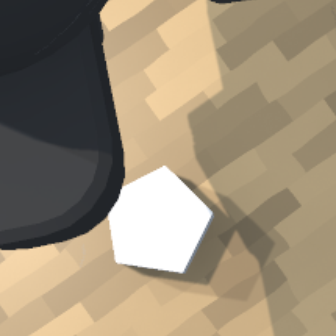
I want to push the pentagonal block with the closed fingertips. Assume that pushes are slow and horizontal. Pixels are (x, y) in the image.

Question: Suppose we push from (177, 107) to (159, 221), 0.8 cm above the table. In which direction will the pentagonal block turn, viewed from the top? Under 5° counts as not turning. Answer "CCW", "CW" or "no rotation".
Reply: no rotation

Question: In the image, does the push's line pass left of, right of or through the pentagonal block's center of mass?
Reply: Through it

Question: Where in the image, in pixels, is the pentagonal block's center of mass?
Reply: (158, 223)

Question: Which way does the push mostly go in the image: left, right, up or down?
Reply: down
